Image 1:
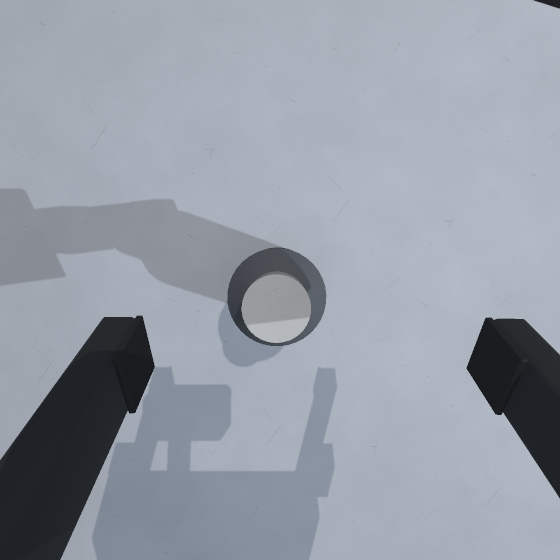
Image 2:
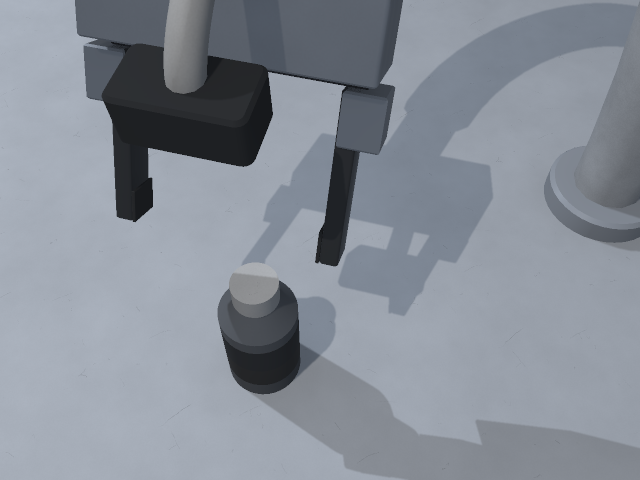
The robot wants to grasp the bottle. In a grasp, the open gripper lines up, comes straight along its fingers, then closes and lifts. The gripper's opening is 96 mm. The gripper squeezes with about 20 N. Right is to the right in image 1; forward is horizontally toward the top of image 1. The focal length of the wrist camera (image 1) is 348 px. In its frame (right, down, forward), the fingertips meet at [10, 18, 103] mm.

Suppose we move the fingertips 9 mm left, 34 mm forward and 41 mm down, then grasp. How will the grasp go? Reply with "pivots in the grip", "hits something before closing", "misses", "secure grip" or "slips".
misses
